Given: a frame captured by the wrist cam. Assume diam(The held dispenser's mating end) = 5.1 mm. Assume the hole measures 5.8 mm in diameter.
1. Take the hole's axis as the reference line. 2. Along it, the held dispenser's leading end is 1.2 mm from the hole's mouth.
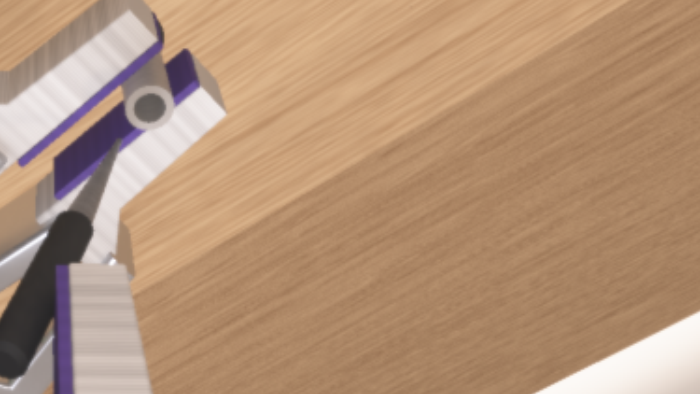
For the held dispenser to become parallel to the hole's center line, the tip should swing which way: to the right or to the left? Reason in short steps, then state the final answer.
Tip at [119, 140]
50 mm back along its center line: [37, 297]
If it were straight, that would be at [143, 305]
The difference has a component of 102.9 px to the left
At about 6.92 px/mm, that's 102.9 / 6.92 = 14.9 mm
Its tail end leans asin(14.9 / 50) = 17° that way, so its tip points to the right
=> Left

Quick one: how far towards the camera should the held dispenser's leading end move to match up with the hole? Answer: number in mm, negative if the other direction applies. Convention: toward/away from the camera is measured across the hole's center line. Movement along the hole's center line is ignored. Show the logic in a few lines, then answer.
Tip at [119, 140], hole at [149, 108]
Gap along the axis ≈ 1.2 mm
Pushed straight in, it lands at [119, 137]
Its miss has a component of 22.9 px further from the camera
Scale that way ≈ 4.94 px/mm
Offset = 22.9 / 4.94 = 4.6 mm
=> 4.6

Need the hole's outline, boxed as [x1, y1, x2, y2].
[133, 93, 165, 122]

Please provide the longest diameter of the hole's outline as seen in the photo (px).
33 px

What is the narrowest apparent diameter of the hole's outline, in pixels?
29 px

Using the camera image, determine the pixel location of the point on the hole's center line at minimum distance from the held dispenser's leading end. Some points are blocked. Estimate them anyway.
[150, 111]

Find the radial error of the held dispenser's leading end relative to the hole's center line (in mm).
7.9 mm
